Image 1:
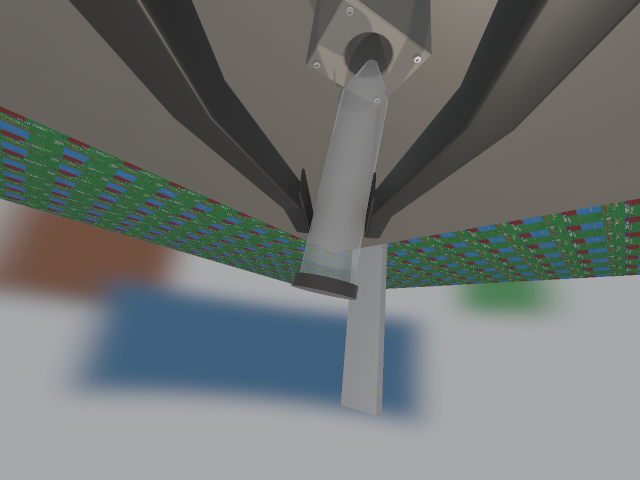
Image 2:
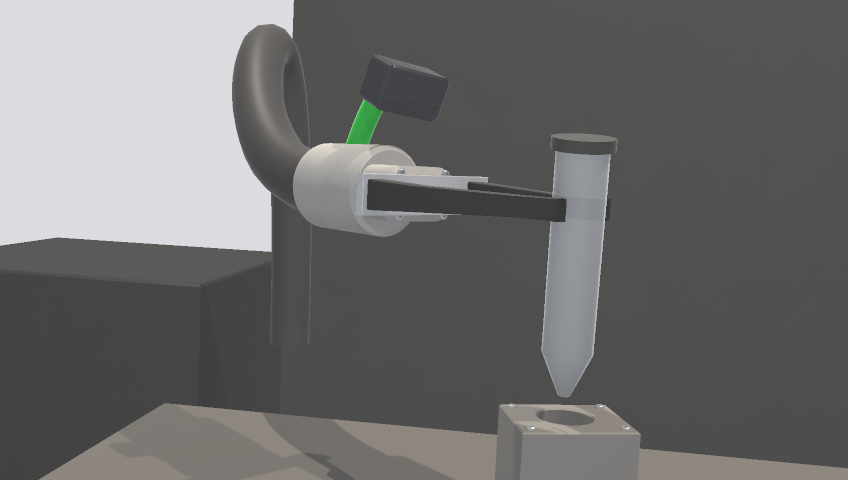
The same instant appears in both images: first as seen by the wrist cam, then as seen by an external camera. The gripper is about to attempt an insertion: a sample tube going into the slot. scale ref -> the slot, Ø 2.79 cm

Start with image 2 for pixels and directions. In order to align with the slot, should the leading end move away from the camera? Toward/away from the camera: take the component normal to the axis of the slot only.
No
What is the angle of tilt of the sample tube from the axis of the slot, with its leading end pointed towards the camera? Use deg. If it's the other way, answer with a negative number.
-8.7
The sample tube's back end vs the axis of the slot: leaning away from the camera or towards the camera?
Towards
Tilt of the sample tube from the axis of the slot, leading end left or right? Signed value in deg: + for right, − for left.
-0.7
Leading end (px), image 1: (371, 64)
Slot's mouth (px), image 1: (368, 57)
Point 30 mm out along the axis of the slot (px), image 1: (365, 96)
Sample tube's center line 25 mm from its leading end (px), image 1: (363, 101)
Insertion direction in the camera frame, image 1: [0.11, -0.93, 0.34]
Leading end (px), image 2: (563, 394)
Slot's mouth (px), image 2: (565, 416)
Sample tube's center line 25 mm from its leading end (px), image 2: (567, 348)
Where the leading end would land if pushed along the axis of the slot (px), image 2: (562, 413)
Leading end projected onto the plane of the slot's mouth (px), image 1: (372, 52)
